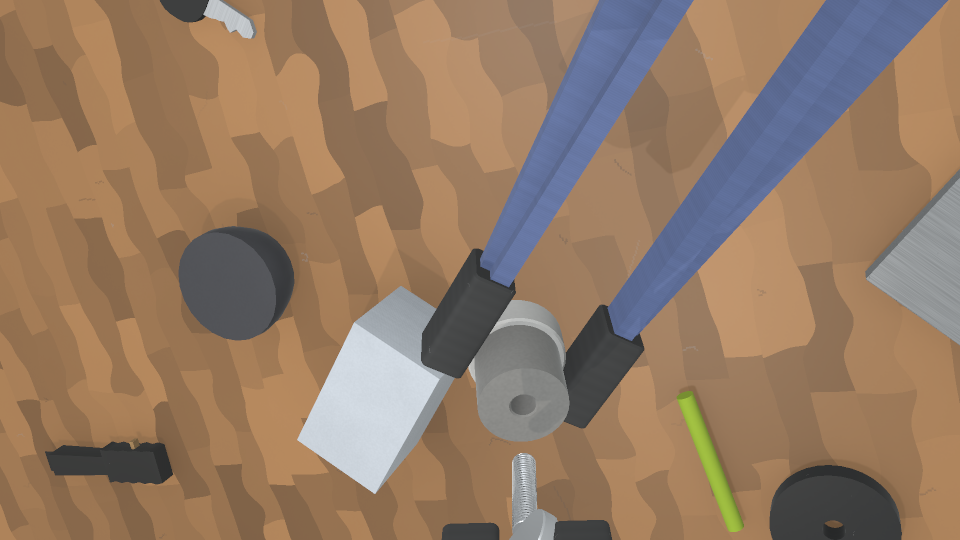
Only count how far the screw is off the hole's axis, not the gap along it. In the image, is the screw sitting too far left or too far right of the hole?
Left
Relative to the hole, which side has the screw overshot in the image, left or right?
Left
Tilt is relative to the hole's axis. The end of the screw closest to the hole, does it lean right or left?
It leans right.
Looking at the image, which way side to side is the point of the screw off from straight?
Right
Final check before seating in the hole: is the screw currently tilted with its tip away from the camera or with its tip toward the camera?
It is tilted with its tip 8° away from the camera.
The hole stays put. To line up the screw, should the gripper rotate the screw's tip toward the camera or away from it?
Rotate the tip 8° toward the camera.
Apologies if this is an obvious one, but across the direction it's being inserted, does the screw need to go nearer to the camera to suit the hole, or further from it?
nearer
